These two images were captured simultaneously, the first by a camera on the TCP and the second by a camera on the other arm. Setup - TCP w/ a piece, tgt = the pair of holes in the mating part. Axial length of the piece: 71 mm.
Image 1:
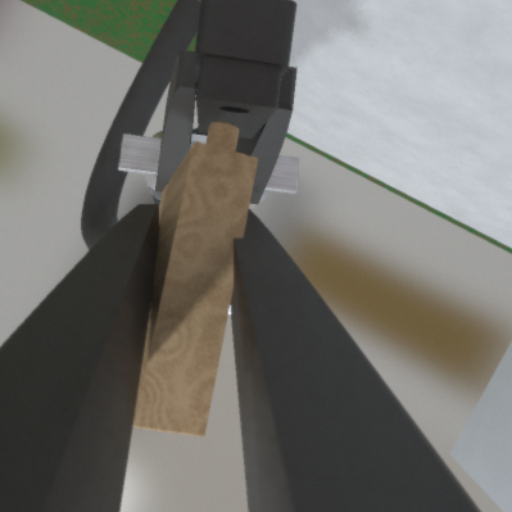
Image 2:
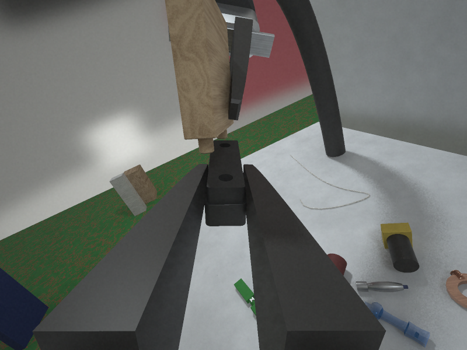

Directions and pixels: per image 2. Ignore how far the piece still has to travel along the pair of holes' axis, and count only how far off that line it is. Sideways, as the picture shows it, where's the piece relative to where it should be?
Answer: Too far left

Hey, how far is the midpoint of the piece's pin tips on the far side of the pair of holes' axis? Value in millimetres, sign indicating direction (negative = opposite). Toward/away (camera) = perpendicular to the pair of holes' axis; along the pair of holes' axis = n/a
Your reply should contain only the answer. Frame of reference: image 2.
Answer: +2.4

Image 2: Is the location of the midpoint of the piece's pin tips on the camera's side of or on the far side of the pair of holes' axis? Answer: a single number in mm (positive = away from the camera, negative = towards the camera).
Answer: +2.4

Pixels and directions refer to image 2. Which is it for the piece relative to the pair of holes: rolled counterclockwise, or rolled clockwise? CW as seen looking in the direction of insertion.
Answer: Clockwise

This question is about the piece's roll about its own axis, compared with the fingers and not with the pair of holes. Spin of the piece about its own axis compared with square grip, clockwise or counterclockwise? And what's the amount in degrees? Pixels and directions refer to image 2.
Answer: 11 degrees clockwise

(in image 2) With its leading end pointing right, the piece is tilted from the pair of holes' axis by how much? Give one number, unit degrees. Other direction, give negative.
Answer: +5

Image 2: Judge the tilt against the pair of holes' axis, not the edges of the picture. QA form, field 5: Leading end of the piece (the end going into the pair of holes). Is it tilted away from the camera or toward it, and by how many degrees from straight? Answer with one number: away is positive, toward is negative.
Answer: -12°

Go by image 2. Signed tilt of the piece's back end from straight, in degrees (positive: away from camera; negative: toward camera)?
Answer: +12°

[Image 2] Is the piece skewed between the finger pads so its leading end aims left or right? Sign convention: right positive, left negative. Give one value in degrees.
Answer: +12
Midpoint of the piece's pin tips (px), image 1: (206, 149)
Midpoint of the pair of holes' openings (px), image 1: (229, 122)
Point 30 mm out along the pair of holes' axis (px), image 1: (217, 224)
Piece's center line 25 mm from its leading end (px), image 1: (189, 233)
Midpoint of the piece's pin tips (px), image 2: (215, 144)
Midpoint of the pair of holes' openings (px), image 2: (225, 159)
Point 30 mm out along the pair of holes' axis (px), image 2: (225, 109)
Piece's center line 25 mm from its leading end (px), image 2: (211, 100)
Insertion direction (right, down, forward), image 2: [-0.02, 0.87, 0.50]
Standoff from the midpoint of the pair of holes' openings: 8.8 mm
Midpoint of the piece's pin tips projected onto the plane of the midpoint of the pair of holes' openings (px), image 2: (215, 157)
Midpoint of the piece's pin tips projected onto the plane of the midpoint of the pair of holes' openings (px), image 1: (210, 118)

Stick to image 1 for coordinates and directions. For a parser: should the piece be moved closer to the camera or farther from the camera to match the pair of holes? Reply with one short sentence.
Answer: It should be moved farther from the camera.

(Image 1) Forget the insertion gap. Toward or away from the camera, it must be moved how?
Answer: Away from the camera
